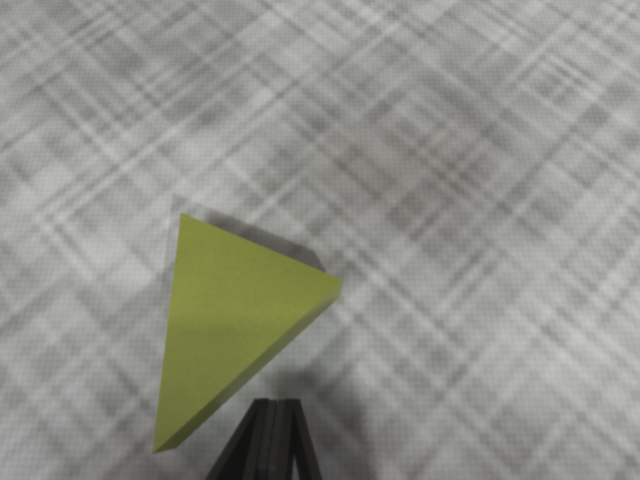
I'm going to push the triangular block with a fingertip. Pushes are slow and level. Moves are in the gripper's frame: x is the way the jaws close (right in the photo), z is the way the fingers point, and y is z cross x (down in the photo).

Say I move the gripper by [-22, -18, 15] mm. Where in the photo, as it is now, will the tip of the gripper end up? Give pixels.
[191, 317]

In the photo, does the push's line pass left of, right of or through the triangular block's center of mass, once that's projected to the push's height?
Left of it

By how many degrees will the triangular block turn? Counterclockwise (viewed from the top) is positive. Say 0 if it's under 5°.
-47
